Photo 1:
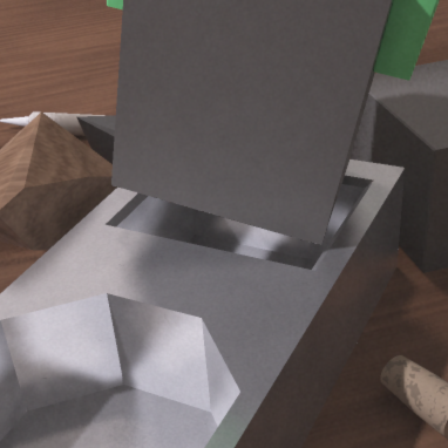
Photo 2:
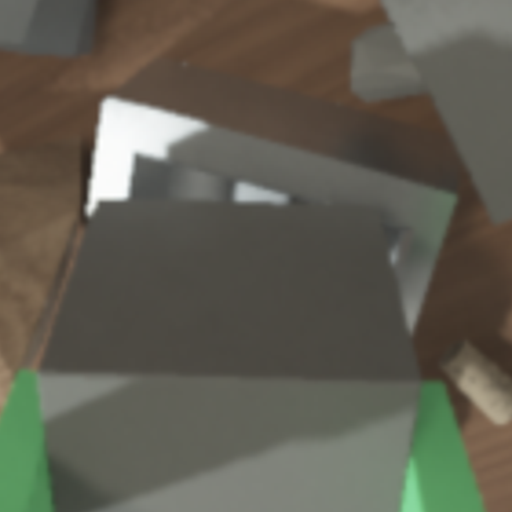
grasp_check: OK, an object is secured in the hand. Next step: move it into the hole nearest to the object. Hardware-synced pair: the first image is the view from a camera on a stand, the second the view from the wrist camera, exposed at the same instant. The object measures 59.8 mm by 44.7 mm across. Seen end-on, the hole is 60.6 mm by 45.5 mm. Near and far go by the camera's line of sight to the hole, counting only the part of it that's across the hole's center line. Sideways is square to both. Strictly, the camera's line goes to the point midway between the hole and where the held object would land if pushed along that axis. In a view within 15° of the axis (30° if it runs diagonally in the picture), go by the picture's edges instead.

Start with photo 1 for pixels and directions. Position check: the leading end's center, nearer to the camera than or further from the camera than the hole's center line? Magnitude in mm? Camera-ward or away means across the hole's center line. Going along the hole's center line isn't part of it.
further, 2.1 mm

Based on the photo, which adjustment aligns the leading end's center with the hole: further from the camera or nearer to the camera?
nearer

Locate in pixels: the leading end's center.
(235, 174)

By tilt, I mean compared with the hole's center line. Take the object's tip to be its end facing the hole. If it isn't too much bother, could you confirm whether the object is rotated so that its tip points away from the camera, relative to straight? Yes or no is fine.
Yes

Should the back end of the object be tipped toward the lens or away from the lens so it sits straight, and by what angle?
Away from the lens, 4°

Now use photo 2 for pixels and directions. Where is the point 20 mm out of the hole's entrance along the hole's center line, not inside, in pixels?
(228, 325)

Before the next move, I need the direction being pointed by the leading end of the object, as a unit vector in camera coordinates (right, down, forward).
[0.00, -0.55, 0.84]

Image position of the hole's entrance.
(249, 283)

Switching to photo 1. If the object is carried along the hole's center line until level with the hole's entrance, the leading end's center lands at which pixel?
(237, 198)

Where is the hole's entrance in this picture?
(241, 202)

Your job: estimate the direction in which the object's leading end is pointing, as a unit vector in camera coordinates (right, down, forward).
[-0.11, 0.75, 0.65]

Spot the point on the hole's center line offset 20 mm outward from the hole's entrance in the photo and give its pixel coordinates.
(237, 140)

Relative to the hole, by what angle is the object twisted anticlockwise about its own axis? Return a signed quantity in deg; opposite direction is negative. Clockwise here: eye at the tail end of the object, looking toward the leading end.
10

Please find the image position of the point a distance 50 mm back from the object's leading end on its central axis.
(266, 8)

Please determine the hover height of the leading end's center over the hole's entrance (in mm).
8.0 mm

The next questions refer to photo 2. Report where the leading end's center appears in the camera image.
(234, 292)

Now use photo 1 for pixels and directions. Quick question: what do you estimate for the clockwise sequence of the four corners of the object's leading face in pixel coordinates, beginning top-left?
(165, 116), (346, 165), (319, 245), (113, 185)

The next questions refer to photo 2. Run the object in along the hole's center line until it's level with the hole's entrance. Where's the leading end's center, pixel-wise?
(242, 275)

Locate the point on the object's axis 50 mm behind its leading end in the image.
(229, 427)

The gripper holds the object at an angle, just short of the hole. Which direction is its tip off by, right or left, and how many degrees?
Left, 12 degrees
